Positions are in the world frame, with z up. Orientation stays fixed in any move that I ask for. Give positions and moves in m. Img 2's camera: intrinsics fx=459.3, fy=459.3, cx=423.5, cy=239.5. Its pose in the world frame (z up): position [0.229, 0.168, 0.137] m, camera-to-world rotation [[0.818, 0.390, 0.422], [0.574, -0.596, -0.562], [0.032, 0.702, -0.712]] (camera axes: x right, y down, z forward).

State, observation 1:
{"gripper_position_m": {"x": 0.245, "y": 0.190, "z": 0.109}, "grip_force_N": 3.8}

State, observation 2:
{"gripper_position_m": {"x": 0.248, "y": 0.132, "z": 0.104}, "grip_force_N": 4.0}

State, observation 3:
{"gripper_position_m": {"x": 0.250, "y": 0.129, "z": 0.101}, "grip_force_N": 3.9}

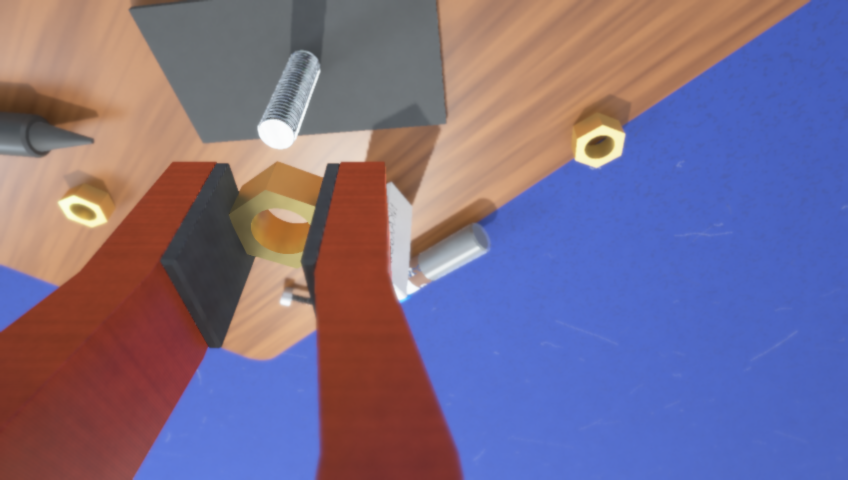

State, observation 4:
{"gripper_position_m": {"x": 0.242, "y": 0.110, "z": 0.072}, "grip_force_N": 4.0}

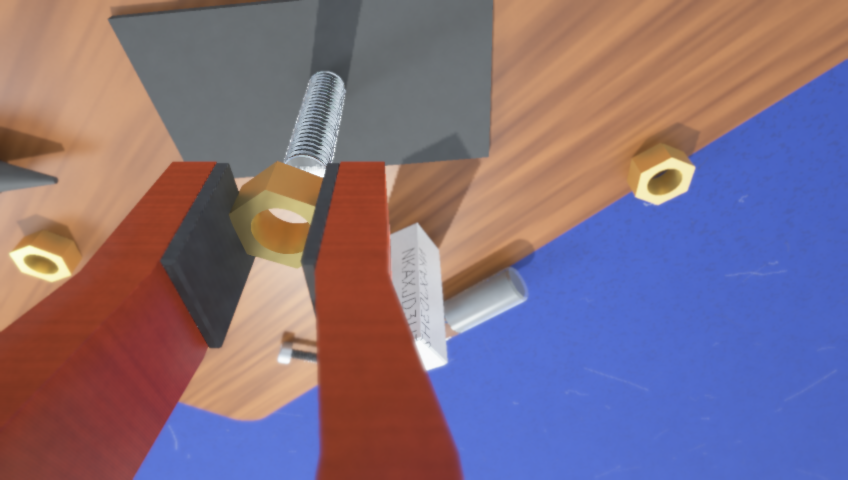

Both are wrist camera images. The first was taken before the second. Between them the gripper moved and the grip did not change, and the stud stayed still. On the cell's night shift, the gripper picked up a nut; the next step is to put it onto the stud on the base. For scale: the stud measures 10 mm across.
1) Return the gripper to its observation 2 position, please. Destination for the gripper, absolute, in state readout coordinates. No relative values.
{"x": 0.248, "y": 0.132, "z": 0.104}
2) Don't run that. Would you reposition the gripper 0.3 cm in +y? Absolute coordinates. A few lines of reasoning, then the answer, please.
Now at {"x": 0.242, "y": 0.110, "z": 0.072}
Move by {"x": 0.000, "y": 0.003, "z": 0.000}
x: 0.242 + 0.000 = 0.242
y: 0.110 + 0.003 = 0.113
z: 0.072 + 0.000 = 0.072
Answer: {"x": 0.242, "y": 0.113, "z": 0.072}
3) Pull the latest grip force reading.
4.0 N
